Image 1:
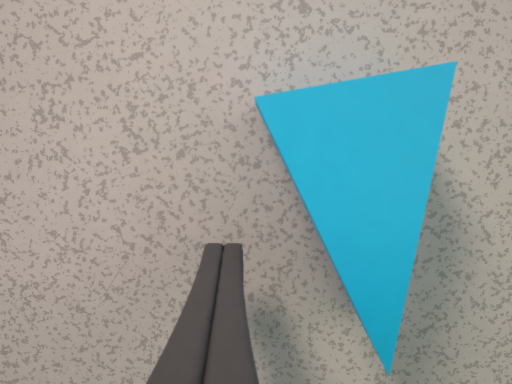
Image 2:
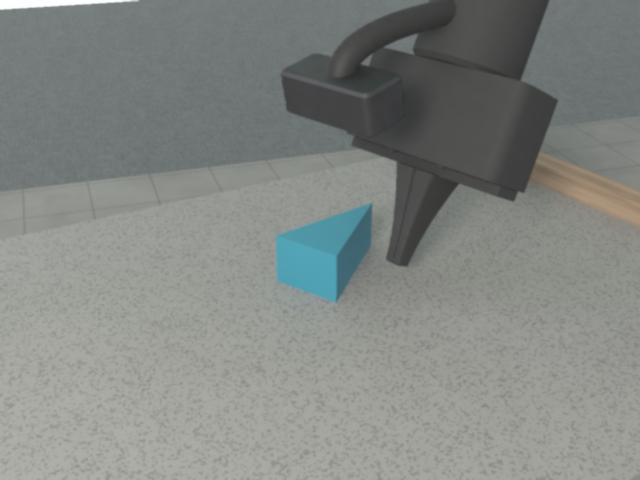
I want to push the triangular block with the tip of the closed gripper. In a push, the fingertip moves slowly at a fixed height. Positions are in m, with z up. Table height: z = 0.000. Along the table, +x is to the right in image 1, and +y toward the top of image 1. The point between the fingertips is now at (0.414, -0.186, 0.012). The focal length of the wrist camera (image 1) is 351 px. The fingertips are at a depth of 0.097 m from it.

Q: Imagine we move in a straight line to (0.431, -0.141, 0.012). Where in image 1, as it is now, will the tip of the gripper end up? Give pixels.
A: (291, 83)

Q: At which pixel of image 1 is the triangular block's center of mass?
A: (350, 179)

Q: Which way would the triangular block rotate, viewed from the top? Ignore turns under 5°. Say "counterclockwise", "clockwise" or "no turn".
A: clockwise
